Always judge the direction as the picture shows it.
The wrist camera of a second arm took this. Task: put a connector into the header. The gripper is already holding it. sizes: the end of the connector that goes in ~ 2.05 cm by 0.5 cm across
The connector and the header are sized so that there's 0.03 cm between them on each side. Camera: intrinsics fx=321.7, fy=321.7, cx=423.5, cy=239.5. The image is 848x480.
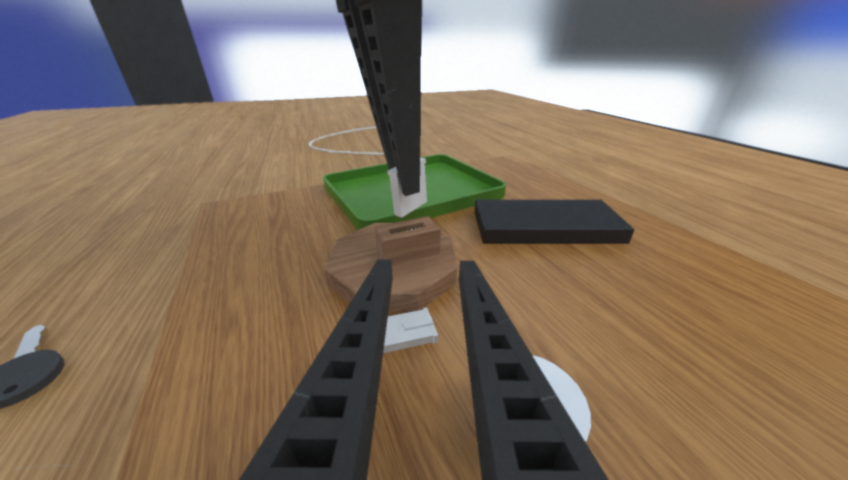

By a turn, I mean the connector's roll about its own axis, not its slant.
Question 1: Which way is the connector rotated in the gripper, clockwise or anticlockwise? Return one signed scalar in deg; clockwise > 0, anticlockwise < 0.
-29
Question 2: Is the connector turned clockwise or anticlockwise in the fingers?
Anticlockwise
